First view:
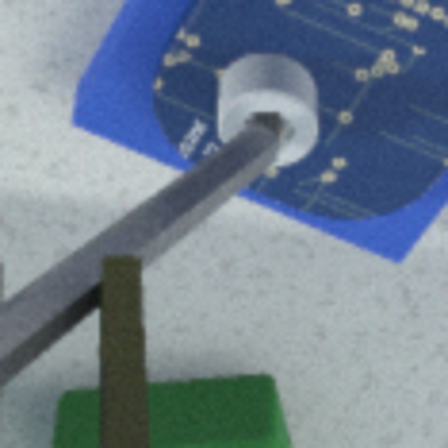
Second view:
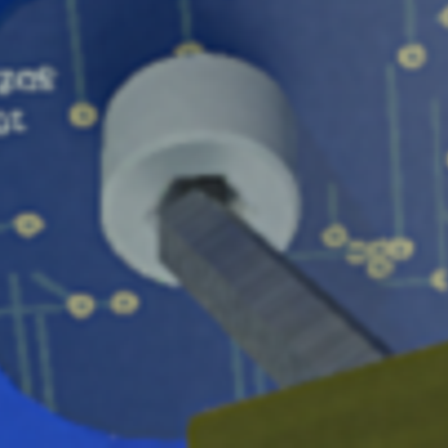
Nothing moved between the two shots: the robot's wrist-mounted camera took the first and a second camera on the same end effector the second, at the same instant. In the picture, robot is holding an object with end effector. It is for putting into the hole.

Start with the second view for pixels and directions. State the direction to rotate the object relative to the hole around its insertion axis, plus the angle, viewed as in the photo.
clockwise, 23°

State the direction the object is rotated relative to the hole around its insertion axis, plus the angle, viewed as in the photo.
counterclockwise, 23°

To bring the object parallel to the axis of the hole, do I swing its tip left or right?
right

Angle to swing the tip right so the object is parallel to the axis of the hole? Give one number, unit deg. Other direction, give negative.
12

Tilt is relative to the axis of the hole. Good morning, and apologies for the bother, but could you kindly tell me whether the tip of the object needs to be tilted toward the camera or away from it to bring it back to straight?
Toward
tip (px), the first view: (261, 144)
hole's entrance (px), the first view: (267, 131)
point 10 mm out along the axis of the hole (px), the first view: (268, 197)
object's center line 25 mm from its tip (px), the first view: (179, 207)
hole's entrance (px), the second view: (200, 214)
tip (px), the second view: (193, 233)
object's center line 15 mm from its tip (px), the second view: (260, 297)
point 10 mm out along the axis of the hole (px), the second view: (202, 350)
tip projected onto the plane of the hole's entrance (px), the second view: (193, 206)
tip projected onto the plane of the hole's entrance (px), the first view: (261, 131)

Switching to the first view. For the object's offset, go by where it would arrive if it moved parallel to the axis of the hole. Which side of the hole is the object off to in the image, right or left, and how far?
Left, 1 mm
